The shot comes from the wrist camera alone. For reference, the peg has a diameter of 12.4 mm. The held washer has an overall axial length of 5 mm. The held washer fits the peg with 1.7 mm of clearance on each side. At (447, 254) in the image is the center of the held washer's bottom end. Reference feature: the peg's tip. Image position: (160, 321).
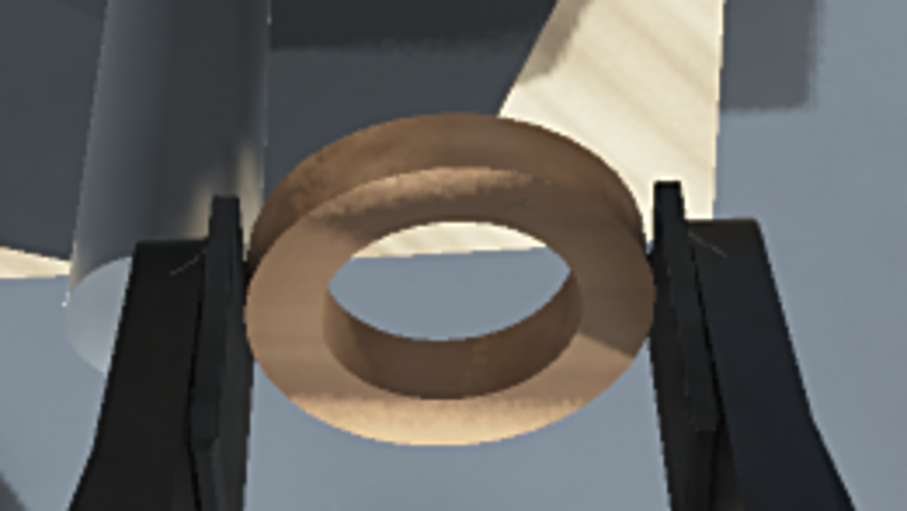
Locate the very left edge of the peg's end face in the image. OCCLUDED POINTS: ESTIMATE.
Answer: (63, 321)

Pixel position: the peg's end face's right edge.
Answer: (257, 321)

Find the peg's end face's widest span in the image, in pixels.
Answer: 194 px

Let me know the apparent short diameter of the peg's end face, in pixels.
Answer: 131 px

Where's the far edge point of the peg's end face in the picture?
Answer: (163, 385)

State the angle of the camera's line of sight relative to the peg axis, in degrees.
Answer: 48 degrees

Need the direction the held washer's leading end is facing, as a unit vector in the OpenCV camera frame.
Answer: [-0.06, -0.58, 0.81]

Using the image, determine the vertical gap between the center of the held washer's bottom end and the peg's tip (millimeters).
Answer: 2.0 mm

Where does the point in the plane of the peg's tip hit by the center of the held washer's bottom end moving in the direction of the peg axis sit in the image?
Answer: (446, 231)

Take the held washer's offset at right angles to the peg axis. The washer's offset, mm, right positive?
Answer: 18.0 mm

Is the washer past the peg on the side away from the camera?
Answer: No

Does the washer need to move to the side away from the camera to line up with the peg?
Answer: Yes
